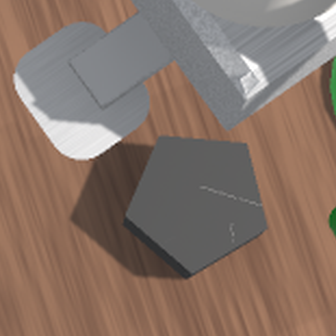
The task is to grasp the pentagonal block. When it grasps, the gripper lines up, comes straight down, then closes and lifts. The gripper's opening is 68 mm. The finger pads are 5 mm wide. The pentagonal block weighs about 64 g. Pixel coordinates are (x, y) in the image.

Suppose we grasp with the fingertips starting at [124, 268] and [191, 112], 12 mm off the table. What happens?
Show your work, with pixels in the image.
Way in: clear.
The fingers overlap it by 24 mm from their tips.
Width at the pads: 40 mm
Once gripped, the pads press on it about 20° from head-on.
Weight: about 64 g
Center of mass: [195, 204], 16 mm horizontally from the middle of where it's gripped
The pads can hold that.
Answer: It's held firmly, and lifts cleanly.
